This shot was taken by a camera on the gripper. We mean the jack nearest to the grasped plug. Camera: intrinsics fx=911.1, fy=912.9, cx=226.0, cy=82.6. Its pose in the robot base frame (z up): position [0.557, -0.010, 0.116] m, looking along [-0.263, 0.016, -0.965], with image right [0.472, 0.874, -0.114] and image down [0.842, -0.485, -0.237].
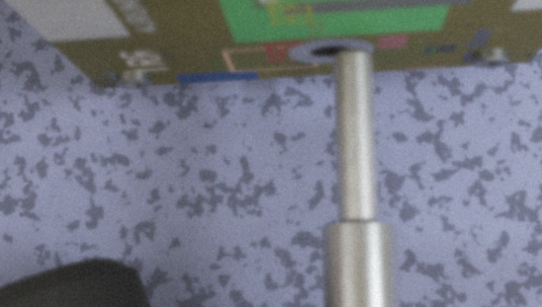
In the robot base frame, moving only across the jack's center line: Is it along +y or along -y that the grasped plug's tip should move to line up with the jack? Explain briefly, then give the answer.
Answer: Move right ≈ -2.3 mm, along [0.44, 0.90, 0.02]
Move to the far side ≈ 4.8 mm, along [0.01, 0.02, -1.00]
y: -2.3 × 0.9 + 4.8 × 0.02 = -2.0 mm
=> -y
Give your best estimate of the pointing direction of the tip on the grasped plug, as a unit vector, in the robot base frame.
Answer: [-0.88, 0.47, -0.02]
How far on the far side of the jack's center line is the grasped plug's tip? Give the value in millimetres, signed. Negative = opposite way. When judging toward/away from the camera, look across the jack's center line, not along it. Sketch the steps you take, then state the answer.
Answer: Tip at (352, 52), jack at (330, 51)
Gap along the axis ≈ 1.6 mm
Pushed straight in, it lands at (351, 37)
Its miss has a component of 12.4 px to the near side
Scale that way ≈ 2.59 px/mm
Offset = 12.4 / 2.59 = 4.8 mm
=> -4.8
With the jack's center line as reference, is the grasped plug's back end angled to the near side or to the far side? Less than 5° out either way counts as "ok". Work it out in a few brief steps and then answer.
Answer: If it were straight, the grasped plug would be seen about 74° from end-on
It's seen about 73° from end-on
Its back end leans 74 - 73 = 1° to the near side, so its tip points to the far side
=> ok
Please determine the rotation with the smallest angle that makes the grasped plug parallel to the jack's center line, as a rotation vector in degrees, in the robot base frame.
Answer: [1, 1, 2]
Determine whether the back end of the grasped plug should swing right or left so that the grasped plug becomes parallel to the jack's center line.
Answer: right
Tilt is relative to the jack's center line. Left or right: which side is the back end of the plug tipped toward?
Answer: Left
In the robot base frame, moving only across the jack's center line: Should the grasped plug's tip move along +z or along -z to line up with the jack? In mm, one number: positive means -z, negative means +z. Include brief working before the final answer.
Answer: Move right ≈ -2.3 mm, along [0.44, 0.90, 0.02]
Move to the far side ≈ 4.8 mm, along [0.01, 0.02, -1.00]
z: -2.3 × 0.02 + 4.8 × -1.0 = -4.8 mm
=> 4.8
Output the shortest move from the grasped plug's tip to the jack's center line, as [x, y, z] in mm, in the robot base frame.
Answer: [-1.0, -2.0, -4.9]
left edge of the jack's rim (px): (310, 52)
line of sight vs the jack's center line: 74°
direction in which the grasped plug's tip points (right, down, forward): [0.00, -0.97, 0.26]
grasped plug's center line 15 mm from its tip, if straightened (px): (362, 196)
